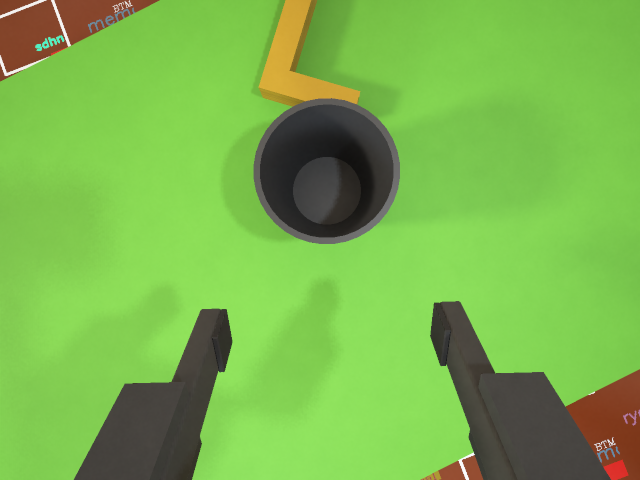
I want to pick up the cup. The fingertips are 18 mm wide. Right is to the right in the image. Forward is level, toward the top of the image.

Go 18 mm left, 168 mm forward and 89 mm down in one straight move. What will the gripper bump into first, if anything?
The cup
